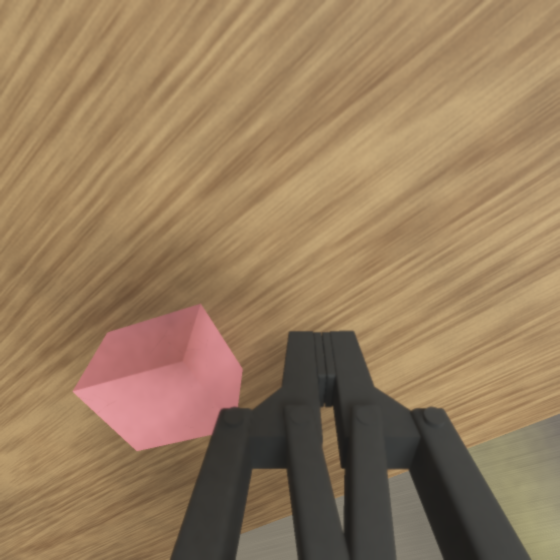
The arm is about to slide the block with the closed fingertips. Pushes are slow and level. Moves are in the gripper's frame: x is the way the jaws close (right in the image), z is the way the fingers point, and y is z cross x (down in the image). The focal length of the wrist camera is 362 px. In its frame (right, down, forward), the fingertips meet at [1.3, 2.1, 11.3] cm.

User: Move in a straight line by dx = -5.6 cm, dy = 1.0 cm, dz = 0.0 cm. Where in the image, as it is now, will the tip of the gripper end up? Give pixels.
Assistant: [149, 369]

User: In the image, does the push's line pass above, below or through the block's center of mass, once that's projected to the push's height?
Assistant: Above it

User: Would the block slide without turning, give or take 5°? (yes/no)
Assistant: no

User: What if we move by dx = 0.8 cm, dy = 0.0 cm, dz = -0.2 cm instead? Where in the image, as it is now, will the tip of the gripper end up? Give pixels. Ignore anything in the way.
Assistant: [346, 350]
